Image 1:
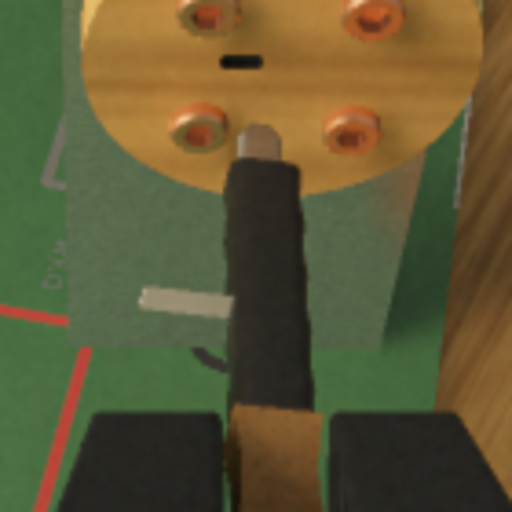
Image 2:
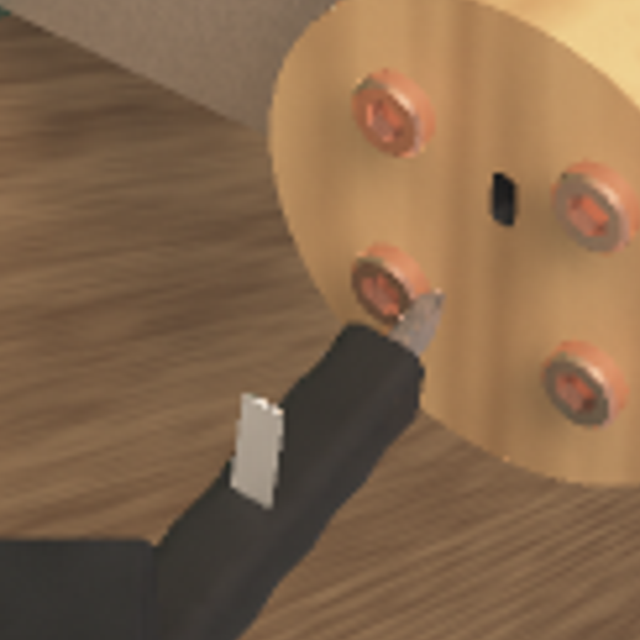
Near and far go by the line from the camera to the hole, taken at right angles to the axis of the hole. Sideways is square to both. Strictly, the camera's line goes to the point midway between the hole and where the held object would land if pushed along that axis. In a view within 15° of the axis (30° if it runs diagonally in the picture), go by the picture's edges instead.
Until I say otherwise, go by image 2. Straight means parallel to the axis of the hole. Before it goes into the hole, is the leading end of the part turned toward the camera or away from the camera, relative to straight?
away
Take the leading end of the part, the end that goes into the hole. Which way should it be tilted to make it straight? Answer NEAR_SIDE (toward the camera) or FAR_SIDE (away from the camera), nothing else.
NEAR_SIDE
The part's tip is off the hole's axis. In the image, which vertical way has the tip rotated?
Up
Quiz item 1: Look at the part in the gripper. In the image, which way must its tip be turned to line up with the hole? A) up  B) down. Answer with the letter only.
B
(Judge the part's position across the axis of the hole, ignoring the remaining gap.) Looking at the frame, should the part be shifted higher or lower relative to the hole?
Higher
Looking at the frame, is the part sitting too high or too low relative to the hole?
Too low
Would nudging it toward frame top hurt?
No
